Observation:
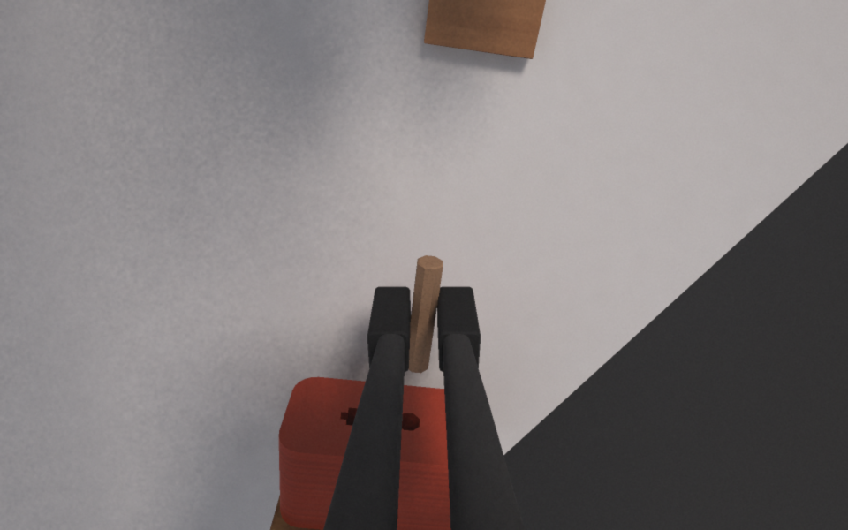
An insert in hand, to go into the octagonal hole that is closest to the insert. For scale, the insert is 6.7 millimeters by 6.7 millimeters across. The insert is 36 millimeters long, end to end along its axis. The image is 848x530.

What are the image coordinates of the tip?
(416, 365)

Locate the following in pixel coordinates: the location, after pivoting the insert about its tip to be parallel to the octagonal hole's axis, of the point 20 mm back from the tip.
(425, 310)

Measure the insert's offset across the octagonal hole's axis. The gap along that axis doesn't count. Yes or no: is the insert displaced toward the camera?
No

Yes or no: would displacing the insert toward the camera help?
Yes

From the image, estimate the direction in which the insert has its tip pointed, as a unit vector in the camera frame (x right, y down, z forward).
[-0.11, 0.86, 0.49]

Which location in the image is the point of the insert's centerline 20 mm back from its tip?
(423, 310)

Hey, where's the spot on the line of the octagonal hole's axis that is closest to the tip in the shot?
(416, 373)

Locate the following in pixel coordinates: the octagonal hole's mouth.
(408, 421)
